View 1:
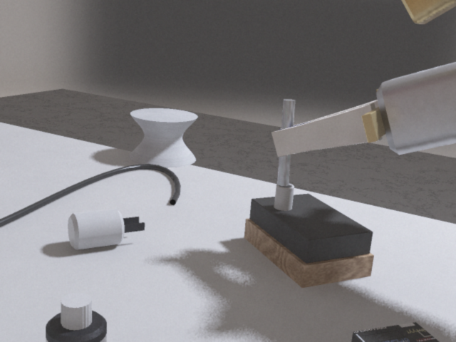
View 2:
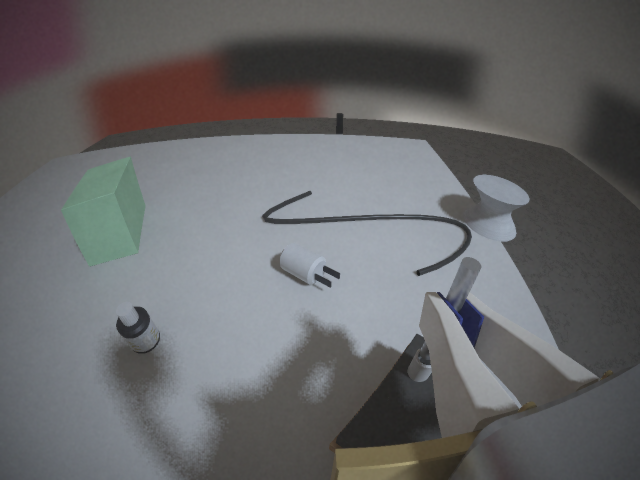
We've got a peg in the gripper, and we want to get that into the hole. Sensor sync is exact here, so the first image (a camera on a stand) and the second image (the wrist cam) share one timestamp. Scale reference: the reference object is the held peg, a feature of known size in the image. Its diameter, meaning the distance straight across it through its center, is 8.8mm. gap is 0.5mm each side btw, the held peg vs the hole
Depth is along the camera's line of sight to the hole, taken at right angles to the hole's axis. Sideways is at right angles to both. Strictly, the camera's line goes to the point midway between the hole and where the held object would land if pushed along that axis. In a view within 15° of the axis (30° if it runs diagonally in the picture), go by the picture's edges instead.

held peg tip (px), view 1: (282, 184)
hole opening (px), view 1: (285, 185)
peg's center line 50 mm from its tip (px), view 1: (287, 119)
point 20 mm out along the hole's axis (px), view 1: (287, 160)
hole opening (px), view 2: (427, 356)
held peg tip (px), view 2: (427, 353)
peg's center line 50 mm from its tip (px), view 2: (460, 289)
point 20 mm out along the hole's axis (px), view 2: (438, 336)
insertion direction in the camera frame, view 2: [0.01, 0.80, 0.59]
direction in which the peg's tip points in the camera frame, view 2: [-0.03, 0.83, 0.56]
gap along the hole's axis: 0.4 mm
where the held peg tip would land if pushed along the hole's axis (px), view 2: (426, 353)
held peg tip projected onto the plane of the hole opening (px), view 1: (282, 184)

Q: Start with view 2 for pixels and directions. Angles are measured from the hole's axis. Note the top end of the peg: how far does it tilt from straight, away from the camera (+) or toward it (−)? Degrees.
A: 3.0°

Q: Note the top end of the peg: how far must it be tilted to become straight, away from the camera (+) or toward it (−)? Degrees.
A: -3.0°

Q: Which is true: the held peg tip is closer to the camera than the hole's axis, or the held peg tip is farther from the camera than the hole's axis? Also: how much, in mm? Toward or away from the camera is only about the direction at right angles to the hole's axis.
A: farther, 1.6 mm

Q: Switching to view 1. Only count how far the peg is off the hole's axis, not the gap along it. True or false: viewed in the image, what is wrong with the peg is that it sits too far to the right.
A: False
